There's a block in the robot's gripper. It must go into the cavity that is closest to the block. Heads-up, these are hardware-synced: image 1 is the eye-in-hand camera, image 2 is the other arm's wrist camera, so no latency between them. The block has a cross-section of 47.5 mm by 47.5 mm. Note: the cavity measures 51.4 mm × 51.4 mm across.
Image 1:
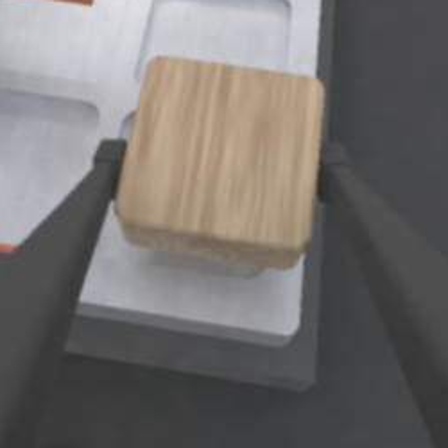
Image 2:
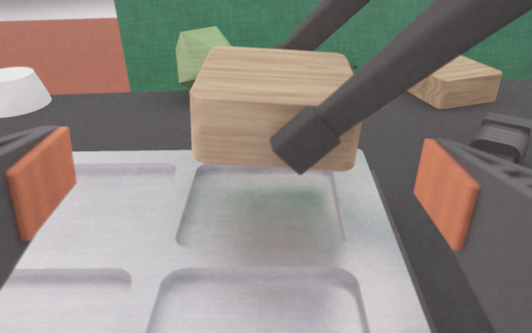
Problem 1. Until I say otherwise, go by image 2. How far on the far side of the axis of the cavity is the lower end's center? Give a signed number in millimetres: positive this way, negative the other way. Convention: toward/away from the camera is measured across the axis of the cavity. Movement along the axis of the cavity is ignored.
8.5
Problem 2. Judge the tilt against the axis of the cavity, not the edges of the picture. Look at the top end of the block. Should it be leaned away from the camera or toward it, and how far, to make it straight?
Away from the camera, 1.5 degrees
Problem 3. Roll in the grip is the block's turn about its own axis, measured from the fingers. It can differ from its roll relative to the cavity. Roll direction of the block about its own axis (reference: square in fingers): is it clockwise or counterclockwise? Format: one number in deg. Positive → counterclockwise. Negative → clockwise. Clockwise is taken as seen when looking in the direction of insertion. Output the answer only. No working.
-8.5
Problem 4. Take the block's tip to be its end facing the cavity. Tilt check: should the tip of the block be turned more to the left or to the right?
right
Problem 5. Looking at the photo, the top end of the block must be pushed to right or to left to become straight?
left
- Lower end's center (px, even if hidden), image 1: (220, 175)
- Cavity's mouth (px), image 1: (190, 188)
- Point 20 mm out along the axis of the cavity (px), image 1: (192, 158)
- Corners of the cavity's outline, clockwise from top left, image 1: (126, 106), (279, 129), (265, 283), (89, 254)
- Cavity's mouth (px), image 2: (262, 198)
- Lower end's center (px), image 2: (274, 131)
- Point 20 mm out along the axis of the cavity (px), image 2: (260, 145)
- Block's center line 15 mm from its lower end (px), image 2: (277, 89)
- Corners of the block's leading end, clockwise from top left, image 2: (214, 100), (335, 108), (352, 172), (192, 162)
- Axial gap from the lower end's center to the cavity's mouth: 20.6 mm
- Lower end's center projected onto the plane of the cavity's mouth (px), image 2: (275, 184)
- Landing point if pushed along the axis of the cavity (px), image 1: (216, 204)
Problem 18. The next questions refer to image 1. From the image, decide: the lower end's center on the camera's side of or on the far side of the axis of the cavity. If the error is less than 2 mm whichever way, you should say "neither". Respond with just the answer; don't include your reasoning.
Camera's side
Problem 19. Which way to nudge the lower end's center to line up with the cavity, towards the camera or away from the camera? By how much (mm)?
4.5 mm away
